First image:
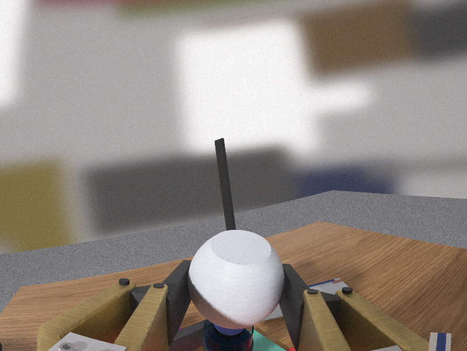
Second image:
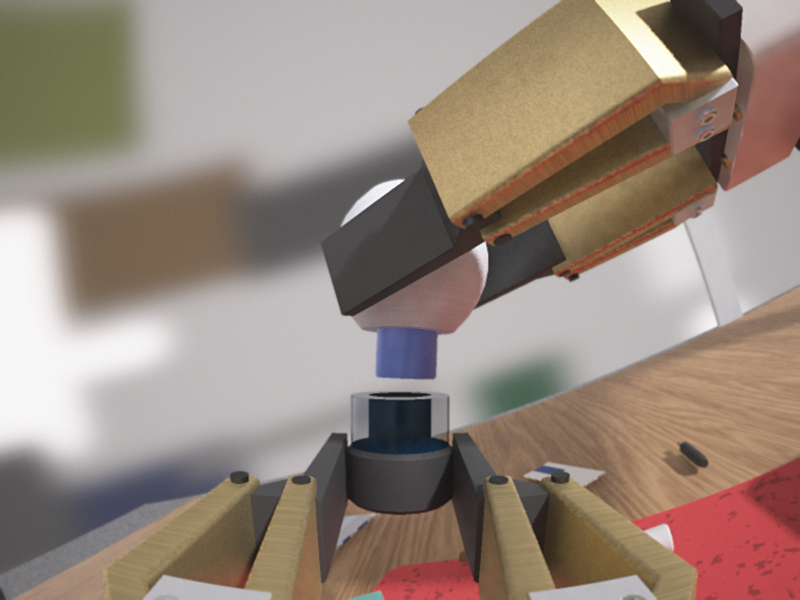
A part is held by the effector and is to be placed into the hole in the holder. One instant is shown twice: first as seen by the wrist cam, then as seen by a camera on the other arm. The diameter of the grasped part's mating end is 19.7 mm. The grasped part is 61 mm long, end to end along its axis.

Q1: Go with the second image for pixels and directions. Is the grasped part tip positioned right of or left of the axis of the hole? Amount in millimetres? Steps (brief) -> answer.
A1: Leading end at (405, 378), hole at (400, 394)
Gap along the axis ≈ 5.3 mm
Pushed straight in, it lands at (405, 395)
Its miss has a component of 5.7 px right
Scale that way ≈ 3.11 px/mm
Offset = 5.7 / 3.11 = 1.8 mm
Answer: right, 1.8 mm
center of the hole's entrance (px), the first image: (229, 326)
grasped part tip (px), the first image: (229, 323)
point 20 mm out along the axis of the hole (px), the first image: (230, 306)
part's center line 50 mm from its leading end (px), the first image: (238, 263)
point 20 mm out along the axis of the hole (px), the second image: (400, 333)
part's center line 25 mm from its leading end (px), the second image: (408, 301)
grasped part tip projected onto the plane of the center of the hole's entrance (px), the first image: (229, 328)
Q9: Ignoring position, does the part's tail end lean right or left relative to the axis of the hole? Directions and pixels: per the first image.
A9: right
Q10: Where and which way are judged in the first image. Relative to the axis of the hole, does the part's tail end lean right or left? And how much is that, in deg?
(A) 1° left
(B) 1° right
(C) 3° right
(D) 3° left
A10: C
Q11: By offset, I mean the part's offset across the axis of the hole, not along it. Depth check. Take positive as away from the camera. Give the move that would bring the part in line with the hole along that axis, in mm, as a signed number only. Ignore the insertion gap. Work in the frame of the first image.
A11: +2.1
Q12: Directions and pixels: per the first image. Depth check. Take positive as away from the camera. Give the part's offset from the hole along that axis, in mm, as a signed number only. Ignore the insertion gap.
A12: -2.1
